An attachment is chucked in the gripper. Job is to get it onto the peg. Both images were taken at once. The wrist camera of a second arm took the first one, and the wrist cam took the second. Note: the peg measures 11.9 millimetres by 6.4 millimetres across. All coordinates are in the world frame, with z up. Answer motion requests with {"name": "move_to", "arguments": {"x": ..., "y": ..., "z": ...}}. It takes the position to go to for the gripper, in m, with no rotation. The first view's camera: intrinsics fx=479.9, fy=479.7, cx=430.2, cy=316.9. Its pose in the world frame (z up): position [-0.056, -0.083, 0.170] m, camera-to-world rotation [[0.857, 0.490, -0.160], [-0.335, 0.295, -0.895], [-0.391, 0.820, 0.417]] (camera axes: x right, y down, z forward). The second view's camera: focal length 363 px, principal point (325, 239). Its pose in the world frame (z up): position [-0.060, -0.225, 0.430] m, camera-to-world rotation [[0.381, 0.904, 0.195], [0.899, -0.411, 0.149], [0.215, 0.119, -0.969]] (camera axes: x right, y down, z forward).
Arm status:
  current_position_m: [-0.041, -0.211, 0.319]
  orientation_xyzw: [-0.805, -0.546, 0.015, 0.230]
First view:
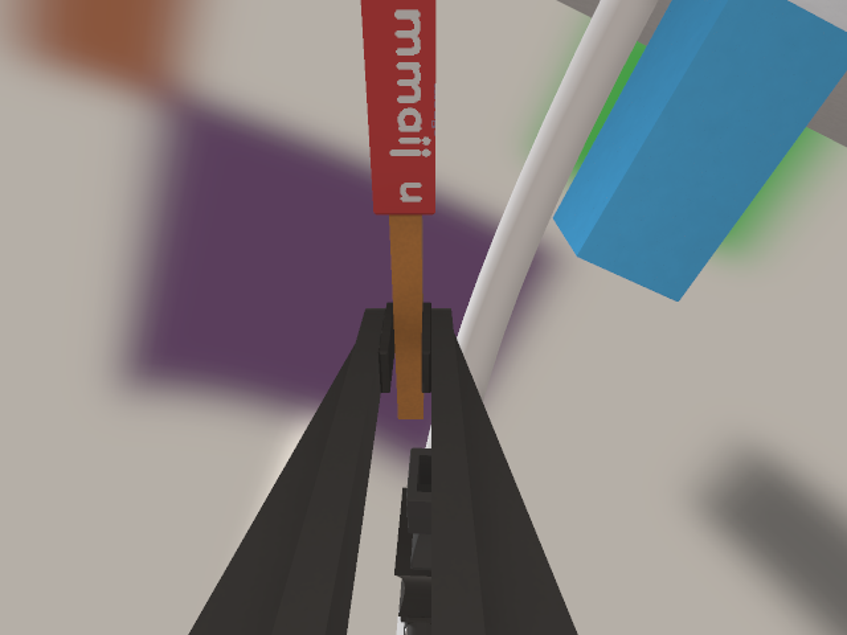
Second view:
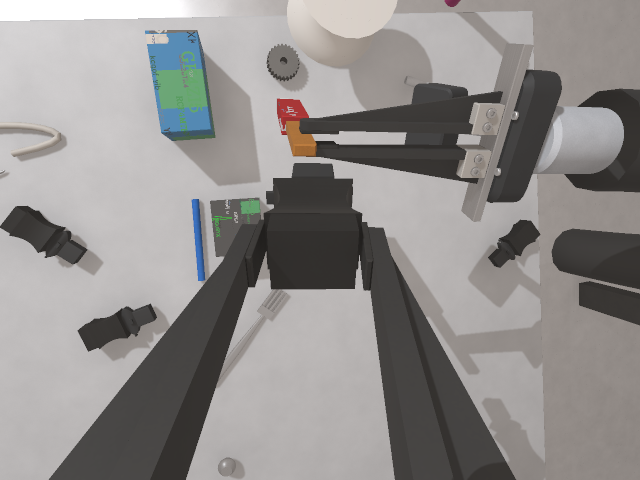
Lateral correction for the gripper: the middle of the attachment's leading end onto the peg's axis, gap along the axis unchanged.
{"name": "move_to", "arguments": {"x": -0.046, "y": -0.211, "z": 0.321}}
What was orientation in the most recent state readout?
[-0.805, -0.546, 0.015, 0.230]
